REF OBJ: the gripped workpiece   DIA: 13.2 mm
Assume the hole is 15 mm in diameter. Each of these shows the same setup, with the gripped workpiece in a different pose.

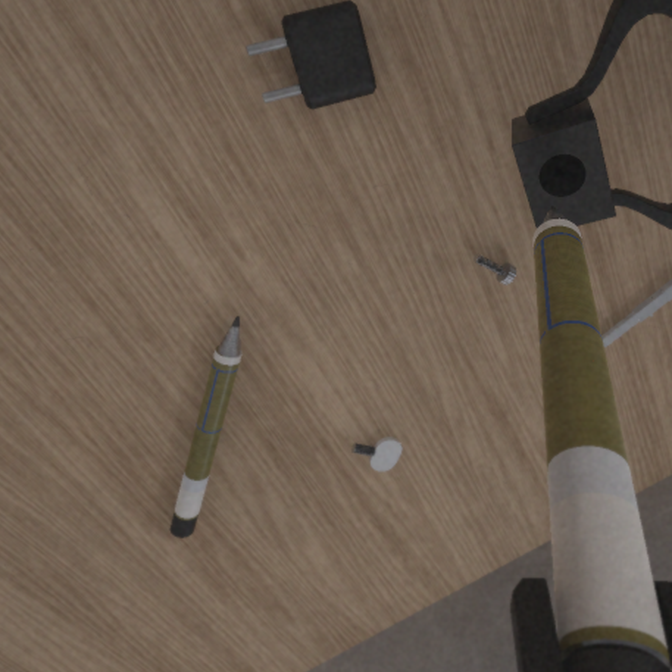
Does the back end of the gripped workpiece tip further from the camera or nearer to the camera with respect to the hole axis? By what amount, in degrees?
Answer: Further, 1°
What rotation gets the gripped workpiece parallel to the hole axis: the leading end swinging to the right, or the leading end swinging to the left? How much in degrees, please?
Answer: 0°
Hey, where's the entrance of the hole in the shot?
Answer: (562, 175)

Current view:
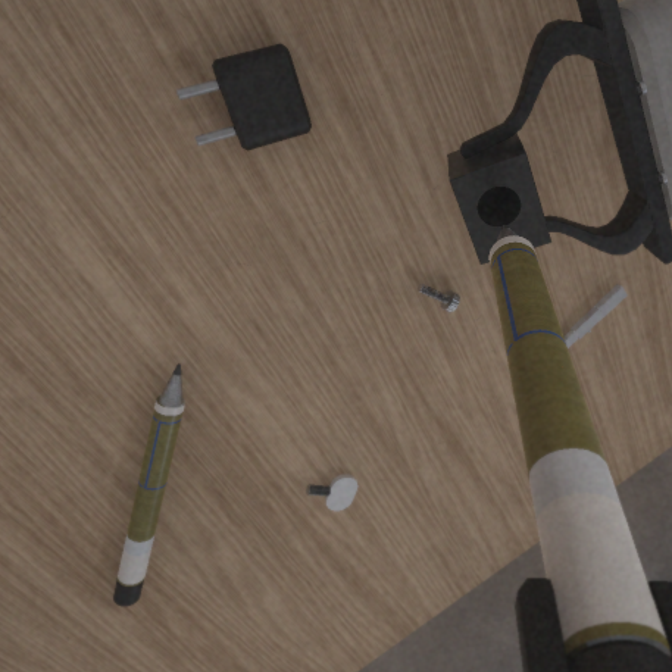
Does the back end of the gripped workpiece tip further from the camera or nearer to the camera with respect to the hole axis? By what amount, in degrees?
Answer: 0°
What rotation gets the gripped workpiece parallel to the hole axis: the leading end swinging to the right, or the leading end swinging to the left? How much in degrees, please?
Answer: 0°
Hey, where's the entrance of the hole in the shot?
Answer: (499, 207)

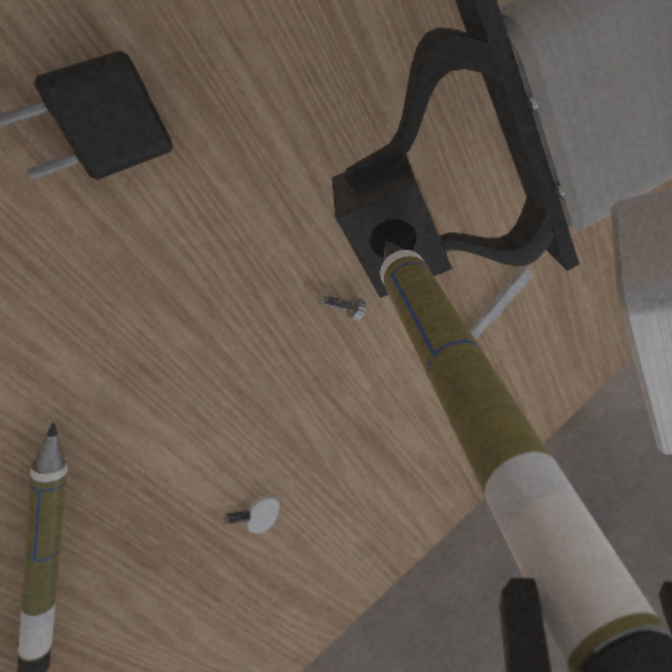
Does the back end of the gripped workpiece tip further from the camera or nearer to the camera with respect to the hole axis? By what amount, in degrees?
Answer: Nearer, 6°
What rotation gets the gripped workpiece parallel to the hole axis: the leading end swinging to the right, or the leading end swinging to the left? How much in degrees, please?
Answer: Right, 8°
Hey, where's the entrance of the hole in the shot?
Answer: (393, 239)

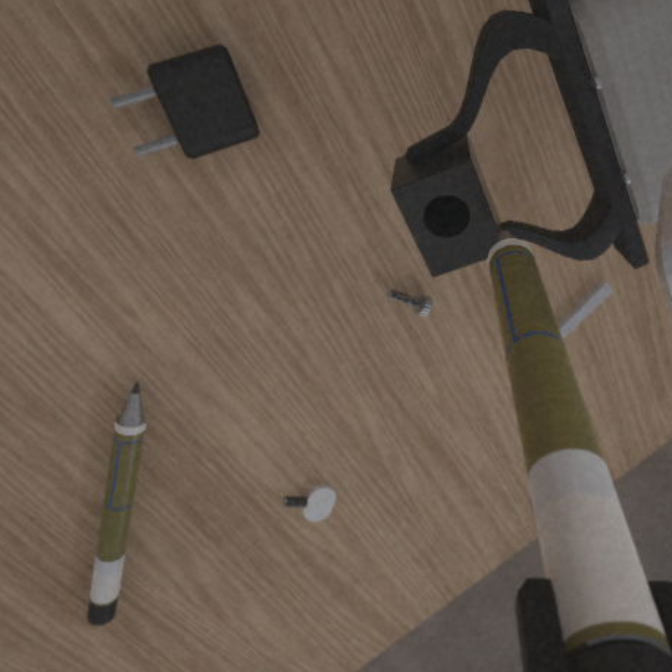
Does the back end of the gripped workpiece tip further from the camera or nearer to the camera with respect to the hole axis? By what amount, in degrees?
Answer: Nearer, 2°
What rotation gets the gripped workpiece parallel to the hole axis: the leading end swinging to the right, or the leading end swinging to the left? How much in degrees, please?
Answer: Right, 1°
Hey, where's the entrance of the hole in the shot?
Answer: (446, 217)
